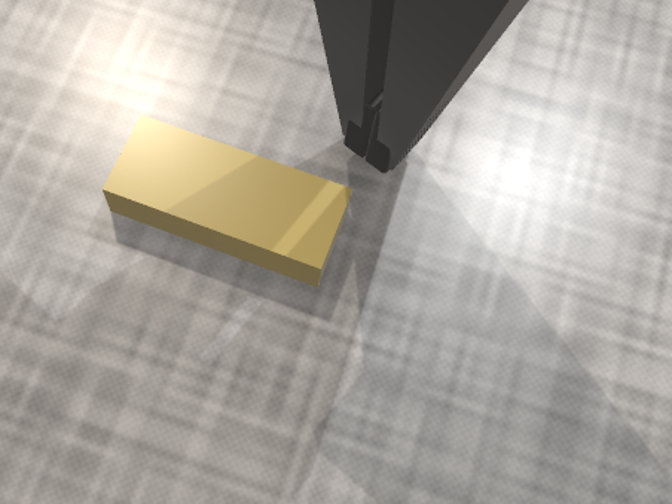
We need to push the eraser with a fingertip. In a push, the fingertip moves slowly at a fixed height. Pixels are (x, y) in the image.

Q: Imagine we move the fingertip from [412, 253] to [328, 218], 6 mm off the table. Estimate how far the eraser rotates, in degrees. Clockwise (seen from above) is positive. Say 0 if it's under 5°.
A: 0
